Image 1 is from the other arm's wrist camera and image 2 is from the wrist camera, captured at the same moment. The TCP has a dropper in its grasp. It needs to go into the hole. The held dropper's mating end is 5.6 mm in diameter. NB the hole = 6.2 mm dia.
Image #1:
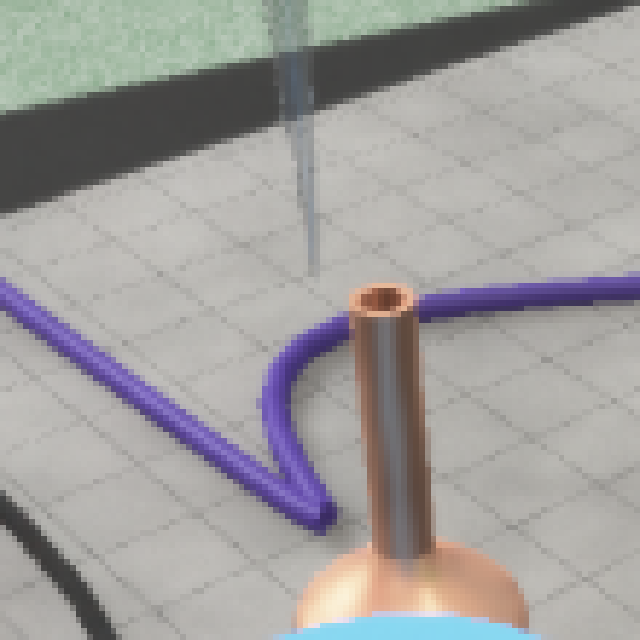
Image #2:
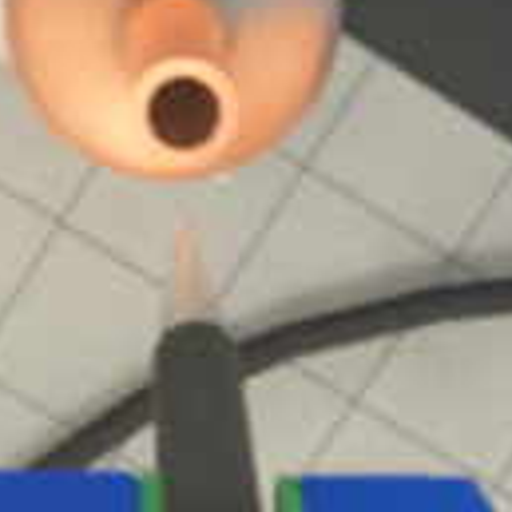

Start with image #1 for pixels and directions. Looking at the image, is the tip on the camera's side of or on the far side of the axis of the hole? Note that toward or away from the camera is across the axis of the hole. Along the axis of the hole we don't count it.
Far side
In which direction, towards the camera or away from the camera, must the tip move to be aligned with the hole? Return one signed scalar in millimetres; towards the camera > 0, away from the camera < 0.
4
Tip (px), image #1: [317, 277]
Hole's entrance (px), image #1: [381, 299]
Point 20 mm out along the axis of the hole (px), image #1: [369, 158]
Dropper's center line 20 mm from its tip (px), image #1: [300, 135]
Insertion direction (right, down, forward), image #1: [0.01, 0.77, 0.64]
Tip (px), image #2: [183, 226]
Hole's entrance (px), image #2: [183, 113]
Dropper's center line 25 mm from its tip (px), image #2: [190, 305]
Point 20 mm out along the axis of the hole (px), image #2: [189, 163]
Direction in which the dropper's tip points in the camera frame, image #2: [0.00, -0.36, 0.93]
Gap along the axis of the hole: 2 mm
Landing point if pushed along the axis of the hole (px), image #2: [183, 221]
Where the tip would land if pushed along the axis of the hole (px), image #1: [318, 289]
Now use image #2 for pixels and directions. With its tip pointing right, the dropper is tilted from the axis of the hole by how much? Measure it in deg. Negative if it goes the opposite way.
0
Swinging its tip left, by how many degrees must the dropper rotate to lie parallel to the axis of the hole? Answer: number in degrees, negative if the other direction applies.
0
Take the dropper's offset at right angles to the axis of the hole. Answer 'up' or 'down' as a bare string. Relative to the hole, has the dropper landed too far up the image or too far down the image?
down
